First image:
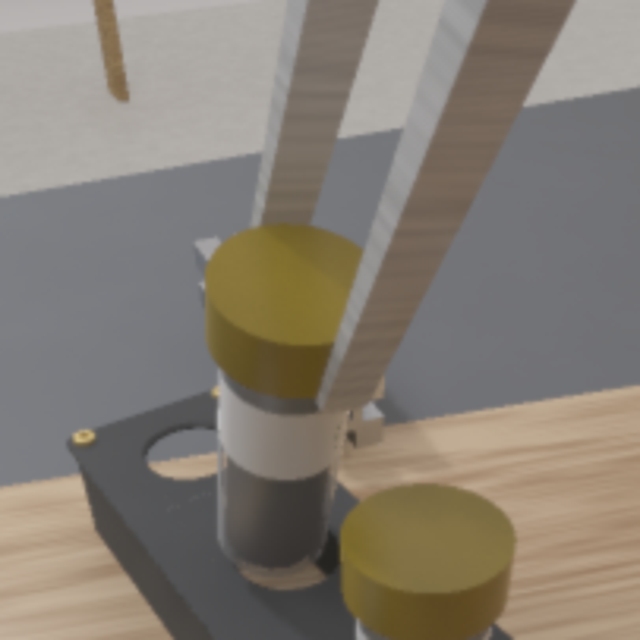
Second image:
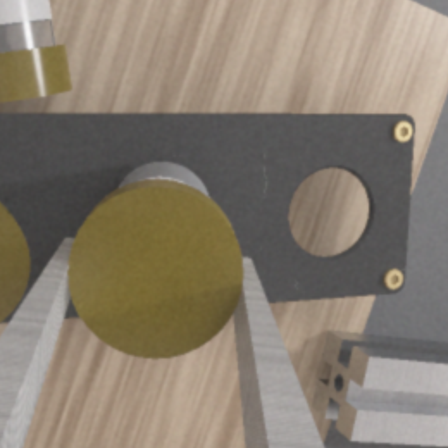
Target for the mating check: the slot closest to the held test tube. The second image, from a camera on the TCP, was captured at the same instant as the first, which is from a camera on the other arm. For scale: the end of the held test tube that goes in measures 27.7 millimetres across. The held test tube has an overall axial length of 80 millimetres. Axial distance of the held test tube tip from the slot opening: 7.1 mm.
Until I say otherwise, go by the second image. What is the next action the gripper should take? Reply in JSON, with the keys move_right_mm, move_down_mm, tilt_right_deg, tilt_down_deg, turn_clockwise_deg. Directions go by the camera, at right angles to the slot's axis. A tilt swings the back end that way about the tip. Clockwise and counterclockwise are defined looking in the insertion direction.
{"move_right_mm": -0.6, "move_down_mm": 4.3, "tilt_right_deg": 17, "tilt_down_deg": 2, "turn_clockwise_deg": 0}
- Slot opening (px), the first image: (288, 550)
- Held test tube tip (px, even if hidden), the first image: (271, 534)
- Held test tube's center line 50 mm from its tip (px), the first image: (285, 396)
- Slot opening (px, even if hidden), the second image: (153, 220)
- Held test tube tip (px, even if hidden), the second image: (161, 210)
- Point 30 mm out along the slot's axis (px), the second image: (184, 241)
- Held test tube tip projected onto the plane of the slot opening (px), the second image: (155, 206)
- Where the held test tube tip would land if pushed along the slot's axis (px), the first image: (273, 555)
